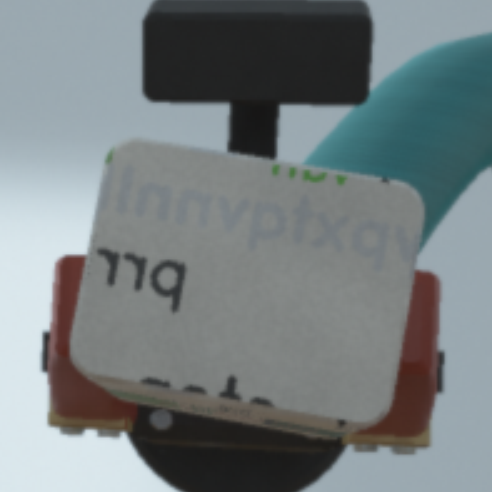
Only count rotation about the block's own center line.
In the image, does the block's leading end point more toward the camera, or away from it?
toward
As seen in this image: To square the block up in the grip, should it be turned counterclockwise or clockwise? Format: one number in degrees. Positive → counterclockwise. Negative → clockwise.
7
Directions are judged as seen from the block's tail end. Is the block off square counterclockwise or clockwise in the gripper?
counterclockwise
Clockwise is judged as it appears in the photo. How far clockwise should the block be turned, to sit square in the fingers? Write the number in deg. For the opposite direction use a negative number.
-7
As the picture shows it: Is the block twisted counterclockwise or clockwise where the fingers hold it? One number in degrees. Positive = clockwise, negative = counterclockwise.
7
